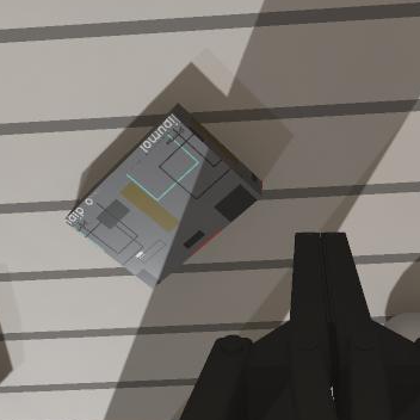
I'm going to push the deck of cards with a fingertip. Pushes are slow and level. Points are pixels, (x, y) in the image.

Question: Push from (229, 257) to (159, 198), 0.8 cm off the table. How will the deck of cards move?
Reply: It slides along with almost no turn.
